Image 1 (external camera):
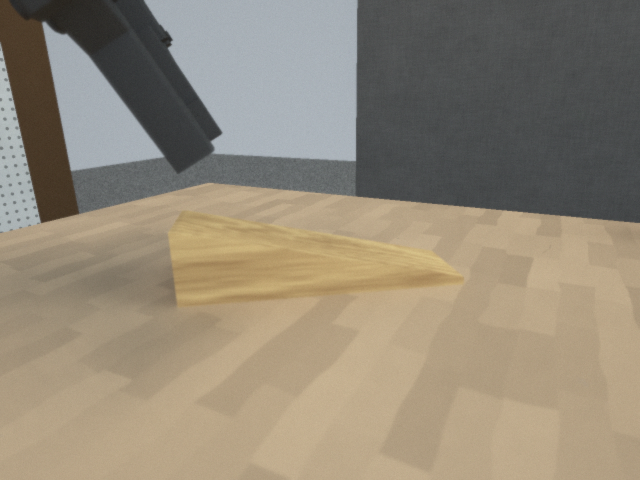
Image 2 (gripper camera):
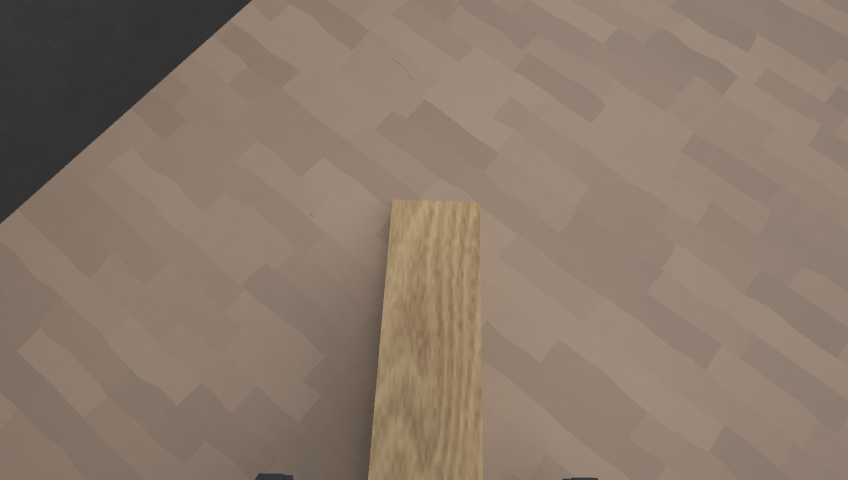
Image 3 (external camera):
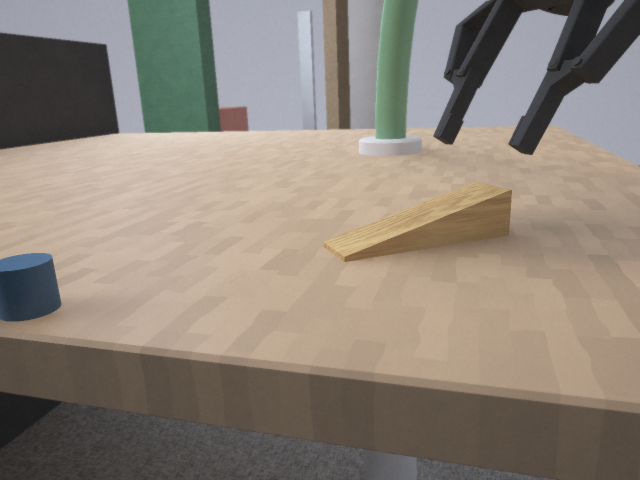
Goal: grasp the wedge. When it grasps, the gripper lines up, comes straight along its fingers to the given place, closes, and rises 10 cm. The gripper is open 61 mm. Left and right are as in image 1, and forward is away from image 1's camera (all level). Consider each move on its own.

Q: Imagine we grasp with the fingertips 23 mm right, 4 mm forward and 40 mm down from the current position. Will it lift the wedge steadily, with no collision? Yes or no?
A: Yes

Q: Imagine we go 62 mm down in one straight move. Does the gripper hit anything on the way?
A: Yes.

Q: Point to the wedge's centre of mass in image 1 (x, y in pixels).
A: [284, 259]

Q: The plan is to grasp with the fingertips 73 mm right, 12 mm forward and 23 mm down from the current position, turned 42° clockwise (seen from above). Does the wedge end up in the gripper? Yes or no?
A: No

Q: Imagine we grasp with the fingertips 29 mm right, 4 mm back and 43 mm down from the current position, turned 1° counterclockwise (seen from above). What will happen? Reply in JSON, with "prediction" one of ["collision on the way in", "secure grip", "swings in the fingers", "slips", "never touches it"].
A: {"prediction": "secure grip"}

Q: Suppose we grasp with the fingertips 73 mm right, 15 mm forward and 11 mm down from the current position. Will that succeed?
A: No.

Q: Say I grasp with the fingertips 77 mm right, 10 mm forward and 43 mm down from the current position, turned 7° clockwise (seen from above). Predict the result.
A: It slips out as the fingers close.

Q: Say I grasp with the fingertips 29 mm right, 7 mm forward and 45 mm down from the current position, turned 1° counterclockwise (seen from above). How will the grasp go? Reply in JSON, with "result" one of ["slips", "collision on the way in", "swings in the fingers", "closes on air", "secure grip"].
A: {"result": "secure grip"}

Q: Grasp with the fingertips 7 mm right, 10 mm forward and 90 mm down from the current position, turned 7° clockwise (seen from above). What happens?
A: A finger hits the table on the way in.

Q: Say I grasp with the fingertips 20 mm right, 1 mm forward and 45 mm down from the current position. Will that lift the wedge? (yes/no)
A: yes

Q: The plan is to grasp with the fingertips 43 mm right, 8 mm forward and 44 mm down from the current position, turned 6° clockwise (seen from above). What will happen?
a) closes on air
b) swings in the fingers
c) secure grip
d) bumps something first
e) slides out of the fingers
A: c
